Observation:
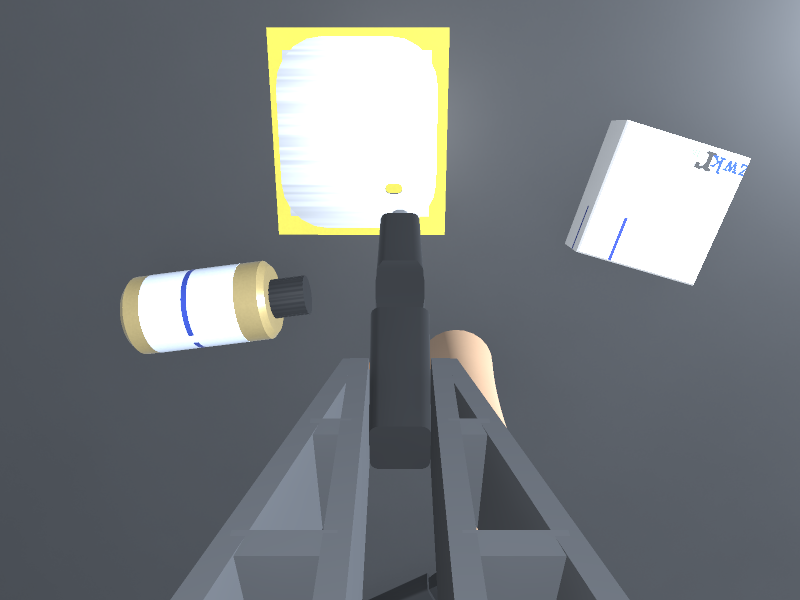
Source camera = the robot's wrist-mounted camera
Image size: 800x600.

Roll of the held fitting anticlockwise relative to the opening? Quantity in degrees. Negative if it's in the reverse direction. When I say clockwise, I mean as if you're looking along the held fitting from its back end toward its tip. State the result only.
0
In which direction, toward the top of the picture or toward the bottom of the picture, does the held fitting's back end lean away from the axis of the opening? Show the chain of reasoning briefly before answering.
Tip at [400, 210]
50 mm back along its center line: [400, 292]
If it were straight, that would be at [397, 242]
The difference has a component of 51.3 px toward the bottom of the picture
At about 4.36 px/mm, that's 51.3 / 4.36 = 11.8 mm
Its back end leans asin(11.8 / 50) = 14° that way, so its tip points toward the top of the picture
=> down
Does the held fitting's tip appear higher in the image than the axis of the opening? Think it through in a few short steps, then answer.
Tip at [400, 210], opening at [393, 188]
Gap along the axis ≈ 8.2 mm
Pushed straight in, it lands at [400, 207]
Its miss has a component of 18.6 px toward the bottom of the picture
Scale that way ≈ 3.19 px/mm
Offset = 18.6 / 3.19 = 5.8 mm
=> no
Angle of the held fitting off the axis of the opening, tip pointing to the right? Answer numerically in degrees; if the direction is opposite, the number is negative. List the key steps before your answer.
Tip at [400, 210]
50 mm back along its center line: [400, 292]
If it were straight, that would be at [397, 242]
The difference has a component of 2.1 px to the right
At about 4.48 px/mm, that's 2.1 / 4.48 = 0.5 mm
Its back end leans asin(0.5 / 50) = 1° that way, so its tip points to the left
=> -1
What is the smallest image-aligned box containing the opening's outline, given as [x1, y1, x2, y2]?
[385, 183, 402, 193]
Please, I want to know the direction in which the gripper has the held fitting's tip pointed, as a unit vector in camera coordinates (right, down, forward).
[0.00, -0.51, 0.86]
